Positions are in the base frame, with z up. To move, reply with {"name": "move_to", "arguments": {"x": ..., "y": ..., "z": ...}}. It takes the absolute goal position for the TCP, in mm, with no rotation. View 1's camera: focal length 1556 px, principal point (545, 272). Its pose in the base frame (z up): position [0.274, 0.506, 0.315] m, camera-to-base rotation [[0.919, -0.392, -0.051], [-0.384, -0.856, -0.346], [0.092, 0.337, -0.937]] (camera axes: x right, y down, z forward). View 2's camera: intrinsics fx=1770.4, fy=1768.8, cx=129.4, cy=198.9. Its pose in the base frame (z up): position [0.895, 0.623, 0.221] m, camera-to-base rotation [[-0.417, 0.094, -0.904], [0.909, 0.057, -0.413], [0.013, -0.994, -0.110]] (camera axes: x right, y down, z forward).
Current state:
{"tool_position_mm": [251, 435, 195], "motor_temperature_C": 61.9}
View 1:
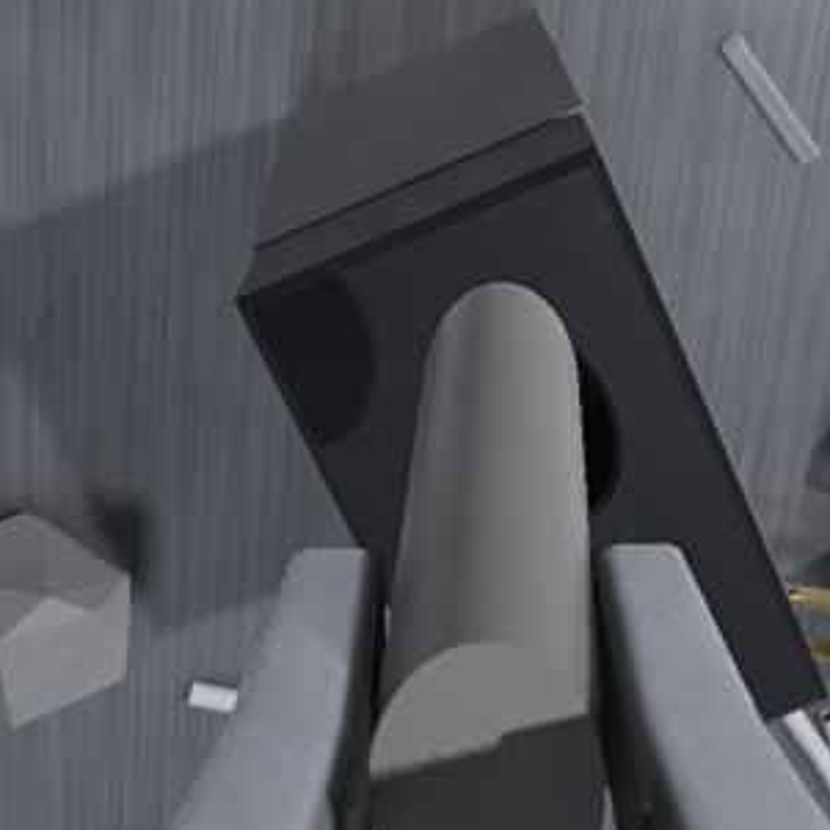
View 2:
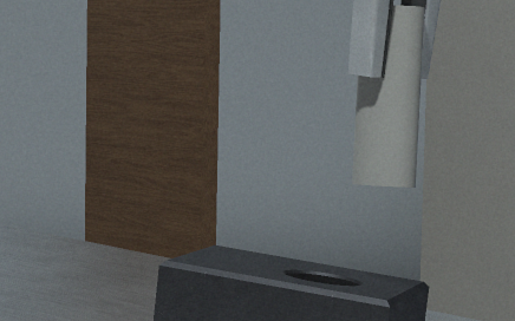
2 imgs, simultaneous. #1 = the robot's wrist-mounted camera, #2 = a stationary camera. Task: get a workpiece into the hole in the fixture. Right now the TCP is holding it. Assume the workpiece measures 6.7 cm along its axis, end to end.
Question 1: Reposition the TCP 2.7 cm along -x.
{"name": "move_to", "arguments": {"x": 224, "y": 435, "z": 195}}

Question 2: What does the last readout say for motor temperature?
61.9 C
